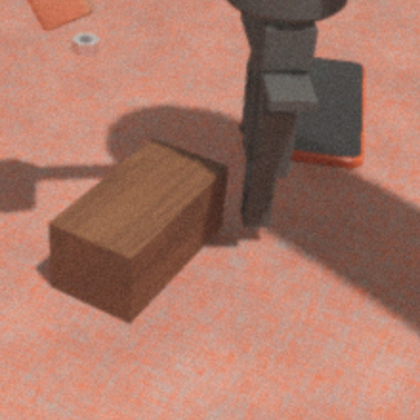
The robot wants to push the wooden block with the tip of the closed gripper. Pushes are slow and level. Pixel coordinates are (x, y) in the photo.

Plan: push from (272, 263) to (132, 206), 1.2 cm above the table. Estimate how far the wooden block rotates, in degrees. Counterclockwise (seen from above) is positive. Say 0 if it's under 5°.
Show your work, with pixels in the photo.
In the photo, it goes mostly left.
The center of mass is at (142, 225). Projected to the push's height, it's at (141, 238).
The push's line passes above the center of mass.
Pushing left, above the center of mass, turns it counterclockwise.
Answer: 48
